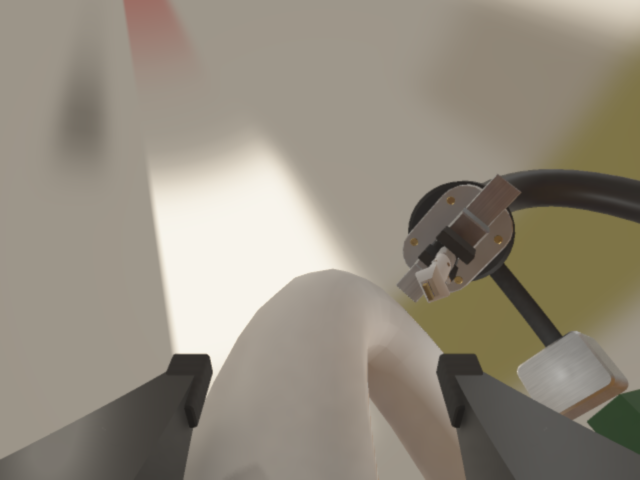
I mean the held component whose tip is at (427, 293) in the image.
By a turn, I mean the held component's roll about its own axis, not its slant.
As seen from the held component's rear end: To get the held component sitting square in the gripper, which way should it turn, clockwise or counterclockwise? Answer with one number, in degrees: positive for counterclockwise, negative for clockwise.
-25

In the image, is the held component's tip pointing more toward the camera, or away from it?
toward
